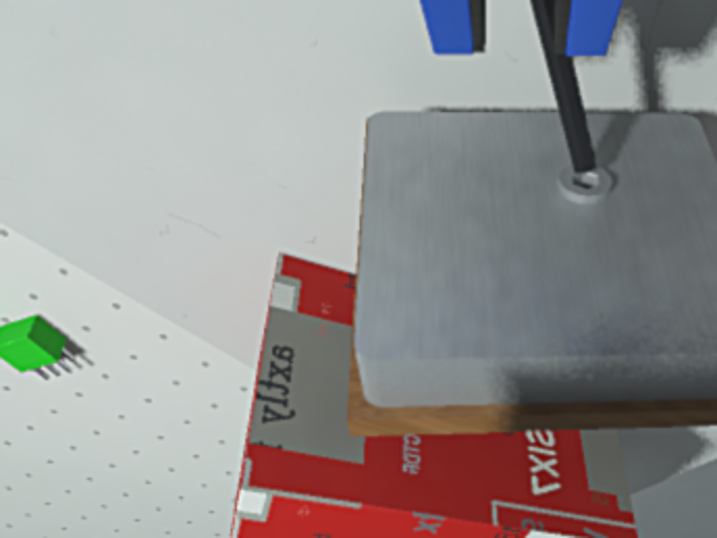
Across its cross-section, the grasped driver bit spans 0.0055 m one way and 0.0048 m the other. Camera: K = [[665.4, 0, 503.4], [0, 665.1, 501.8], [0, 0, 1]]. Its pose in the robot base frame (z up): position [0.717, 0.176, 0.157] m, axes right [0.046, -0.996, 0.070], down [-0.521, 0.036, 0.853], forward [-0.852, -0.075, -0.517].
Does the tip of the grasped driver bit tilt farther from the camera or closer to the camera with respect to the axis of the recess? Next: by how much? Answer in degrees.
6 degrees farther
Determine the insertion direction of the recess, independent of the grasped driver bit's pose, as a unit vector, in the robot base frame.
[-1.00, 0.00, 0.00]
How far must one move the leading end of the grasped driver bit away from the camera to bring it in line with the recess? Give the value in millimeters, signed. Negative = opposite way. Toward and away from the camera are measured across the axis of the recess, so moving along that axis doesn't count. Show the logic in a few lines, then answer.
Tip at [585, 167], recess at [585, 179]
Gap along the axis ≈ 2.2 mm
Pushed straight in, it lands at [583, 176]
Its miss has a component of 2.8 px farther from the camera
Scale that way ≈ 2.7 px/mm
Offset = 2.8 / 2.7 = 1.0 mm
Answer: -1.0
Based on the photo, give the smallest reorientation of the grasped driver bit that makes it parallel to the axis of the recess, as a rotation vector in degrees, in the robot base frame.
[0, 1, -21]
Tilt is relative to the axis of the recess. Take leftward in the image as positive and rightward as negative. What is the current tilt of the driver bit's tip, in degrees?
-20°
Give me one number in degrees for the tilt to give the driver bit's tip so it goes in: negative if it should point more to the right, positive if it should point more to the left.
+20°
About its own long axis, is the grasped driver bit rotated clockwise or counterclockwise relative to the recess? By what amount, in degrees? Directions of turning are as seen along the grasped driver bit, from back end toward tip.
Unclear from this view: somewhere between 23 degrees clockwise and 10 degrees counterclockwise. A closer look or another angle would help.
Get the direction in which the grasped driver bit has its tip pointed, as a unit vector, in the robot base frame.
[-0.93, -0.36, -0.02]
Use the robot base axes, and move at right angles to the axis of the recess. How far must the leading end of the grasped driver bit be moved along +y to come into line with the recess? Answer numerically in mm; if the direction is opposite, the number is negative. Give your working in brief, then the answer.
Move right ≈ 0.4 mm, along [0.00, -0.97, 0.23]
Move farther from the camera ≈ -1.0 mm, along [0.00, -0.23, -0.97]
y: 0.4 × -0.97 + -1.0 × -0.23 = -0.2 mm
Answer: -0.2
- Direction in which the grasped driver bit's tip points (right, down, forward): [0.32, 0.46, 0.83]
